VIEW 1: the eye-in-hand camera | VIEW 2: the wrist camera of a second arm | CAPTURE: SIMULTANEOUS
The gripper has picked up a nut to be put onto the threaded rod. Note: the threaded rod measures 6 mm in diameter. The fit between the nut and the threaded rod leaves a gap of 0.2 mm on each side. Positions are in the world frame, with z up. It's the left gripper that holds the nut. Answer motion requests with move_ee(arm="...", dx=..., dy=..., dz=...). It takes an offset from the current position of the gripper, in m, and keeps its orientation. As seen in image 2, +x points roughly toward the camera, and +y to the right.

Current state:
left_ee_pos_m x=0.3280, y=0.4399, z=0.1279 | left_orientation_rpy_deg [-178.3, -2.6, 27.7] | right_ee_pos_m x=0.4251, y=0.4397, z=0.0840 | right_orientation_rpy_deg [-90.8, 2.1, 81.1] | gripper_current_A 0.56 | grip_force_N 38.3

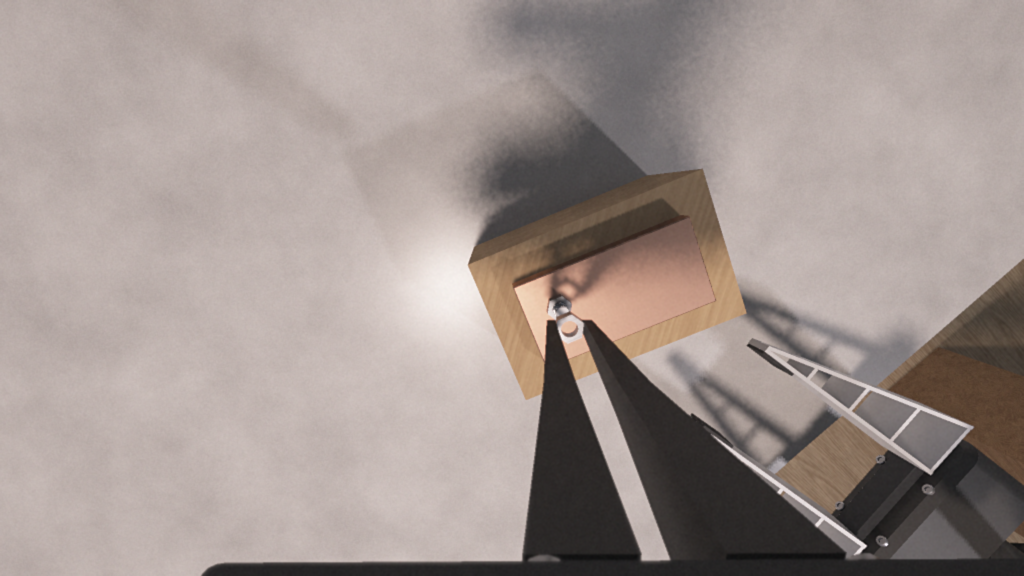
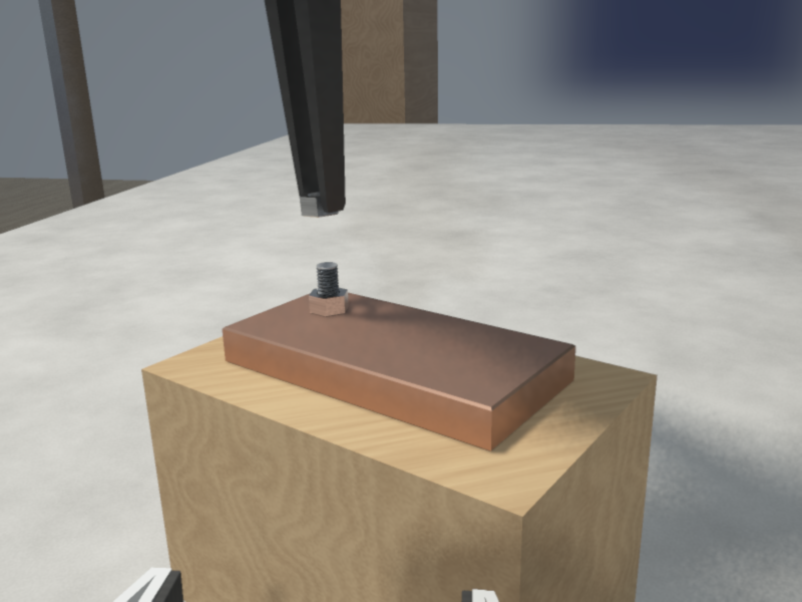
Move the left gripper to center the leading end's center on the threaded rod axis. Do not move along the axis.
move_ee(arm="left", dx=-0.0001, dy=0.0006, dz=0.0000)
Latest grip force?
38.3 N
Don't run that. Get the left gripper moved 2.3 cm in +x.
move_ee(arm="left", dx=0.0230, dy=0.0000, dz=0.0000)
